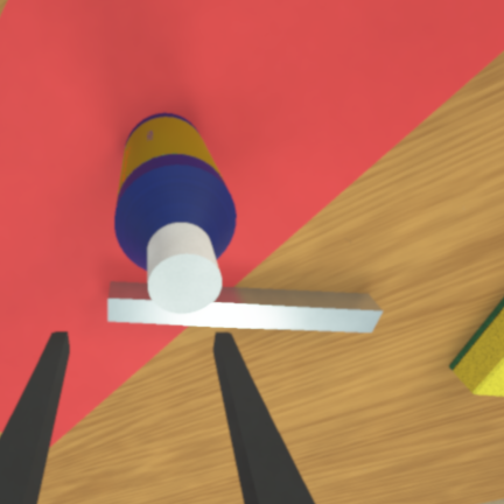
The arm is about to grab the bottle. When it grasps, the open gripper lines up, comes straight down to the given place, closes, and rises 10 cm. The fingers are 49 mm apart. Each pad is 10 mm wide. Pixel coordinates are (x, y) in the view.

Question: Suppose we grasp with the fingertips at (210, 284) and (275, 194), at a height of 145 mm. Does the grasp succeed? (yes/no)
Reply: no
